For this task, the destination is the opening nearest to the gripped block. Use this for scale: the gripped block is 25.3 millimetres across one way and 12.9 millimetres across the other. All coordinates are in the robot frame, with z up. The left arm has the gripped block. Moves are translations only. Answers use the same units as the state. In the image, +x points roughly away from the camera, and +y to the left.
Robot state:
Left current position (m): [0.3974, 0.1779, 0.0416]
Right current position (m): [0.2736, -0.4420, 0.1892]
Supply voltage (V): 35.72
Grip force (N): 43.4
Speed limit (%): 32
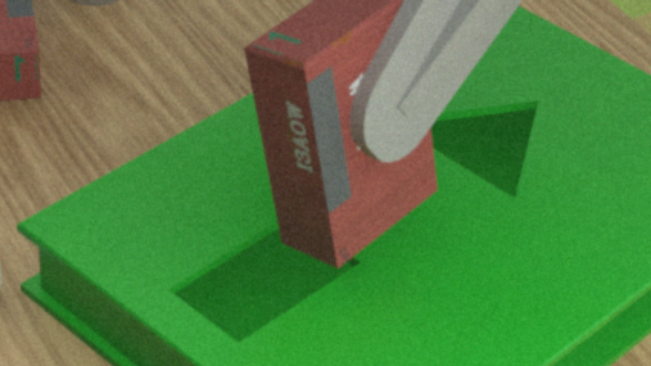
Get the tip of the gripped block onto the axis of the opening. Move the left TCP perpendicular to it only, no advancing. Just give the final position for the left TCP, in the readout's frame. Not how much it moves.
[0.3896, 0.1938, 0.0416]
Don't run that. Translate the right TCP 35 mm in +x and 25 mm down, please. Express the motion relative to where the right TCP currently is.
[0.0350, 0.0000, -0.0250]
